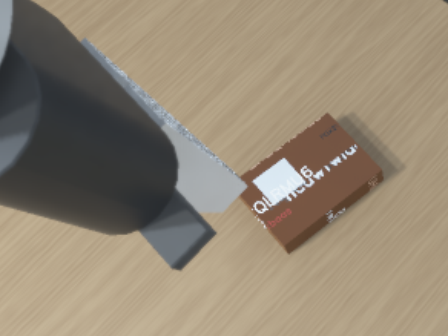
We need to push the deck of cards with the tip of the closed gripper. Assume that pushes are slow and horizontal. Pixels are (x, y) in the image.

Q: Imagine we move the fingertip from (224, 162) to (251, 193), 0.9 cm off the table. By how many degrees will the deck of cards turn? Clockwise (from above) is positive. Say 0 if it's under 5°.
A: -15
